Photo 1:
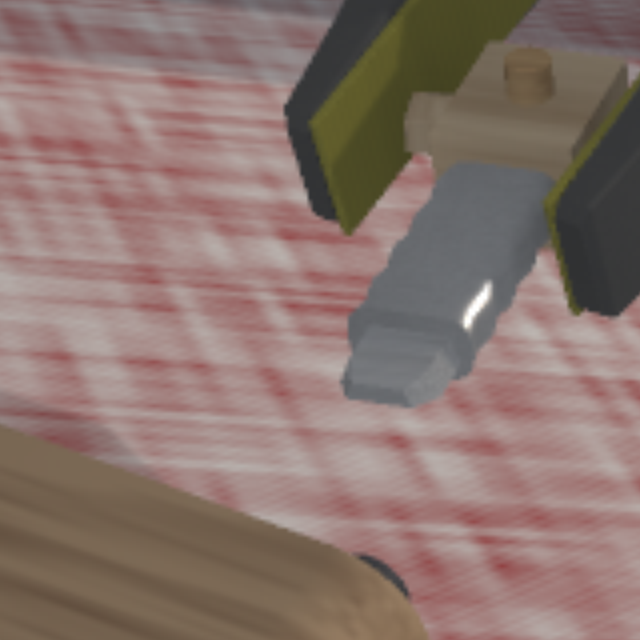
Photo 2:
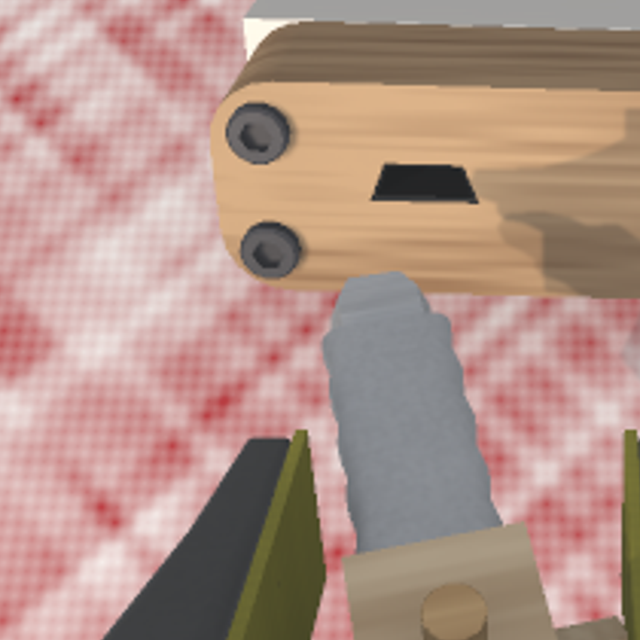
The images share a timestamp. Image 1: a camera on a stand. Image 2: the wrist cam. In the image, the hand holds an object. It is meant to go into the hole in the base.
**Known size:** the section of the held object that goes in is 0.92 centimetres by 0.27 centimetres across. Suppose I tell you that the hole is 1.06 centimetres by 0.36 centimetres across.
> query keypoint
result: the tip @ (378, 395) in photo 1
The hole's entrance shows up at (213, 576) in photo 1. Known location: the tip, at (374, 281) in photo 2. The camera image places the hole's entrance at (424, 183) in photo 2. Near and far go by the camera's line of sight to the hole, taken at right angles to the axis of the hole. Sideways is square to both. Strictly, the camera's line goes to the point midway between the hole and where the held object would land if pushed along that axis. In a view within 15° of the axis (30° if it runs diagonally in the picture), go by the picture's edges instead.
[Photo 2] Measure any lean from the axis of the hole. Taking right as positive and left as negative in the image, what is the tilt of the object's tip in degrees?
-18°

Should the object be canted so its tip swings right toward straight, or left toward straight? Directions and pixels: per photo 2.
Right

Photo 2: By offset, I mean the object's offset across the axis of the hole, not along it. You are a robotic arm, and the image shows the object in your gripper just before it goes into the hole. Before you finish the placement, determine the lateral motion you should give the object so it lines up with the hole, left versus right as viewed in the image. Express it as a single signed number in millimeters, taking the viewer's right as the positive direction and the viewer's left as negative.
+2.3 mm

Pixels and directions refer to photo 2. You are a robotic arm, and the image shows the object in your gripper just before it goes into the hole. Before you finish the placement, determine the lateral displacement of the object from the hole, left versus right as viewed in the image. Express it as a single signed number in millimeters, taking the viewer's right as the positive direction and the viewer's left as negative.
-2.3 mm

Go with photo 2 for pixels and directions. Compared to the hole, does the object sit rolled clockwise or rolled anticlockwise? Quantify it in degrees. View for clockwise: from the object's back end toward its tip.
Anticlockwise, 2°

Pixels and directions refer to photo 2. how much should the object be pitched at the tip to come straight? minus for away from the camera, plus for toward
-11°
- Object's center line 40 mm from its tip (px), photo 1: (528, 153)
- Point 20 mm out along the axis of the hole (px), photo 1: (343, 410)
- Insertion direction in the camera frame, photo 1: [-0.51, 0.71, -0.49]
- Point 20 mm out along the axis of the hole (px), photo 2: (402, 274)
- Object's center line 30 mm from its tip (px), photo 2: (430, 547)
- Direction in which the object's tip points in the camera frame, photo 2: [-0.25, -0.70, 0.67]
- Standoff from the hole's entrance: 2.23 cm
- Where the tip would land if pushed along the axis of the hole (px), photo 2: (403, 178)
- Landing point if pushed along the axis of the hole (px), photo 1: (233, 580)
